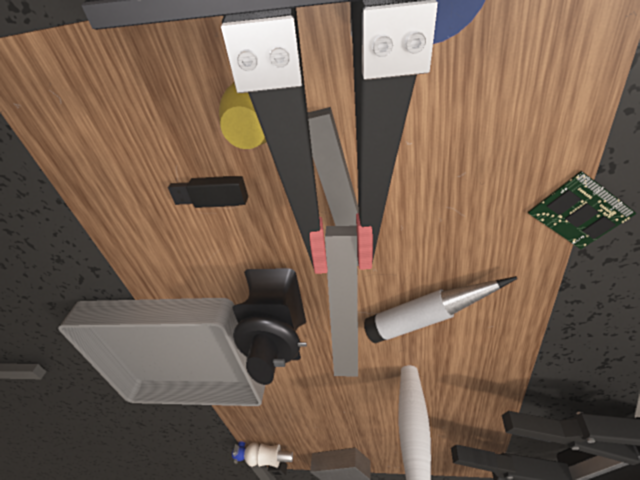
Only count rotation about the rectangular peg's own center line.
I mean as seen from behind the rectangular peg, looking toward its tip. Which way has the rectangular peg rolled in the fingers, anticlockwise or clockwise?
clockwise
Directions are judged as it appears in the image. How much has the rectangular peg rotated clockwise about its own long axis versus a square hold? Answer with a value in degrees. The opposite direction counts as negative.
6
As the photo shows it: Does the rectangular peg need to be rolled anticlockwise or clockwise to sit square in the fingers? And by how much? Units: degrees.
anticlockwise, 6 degrees
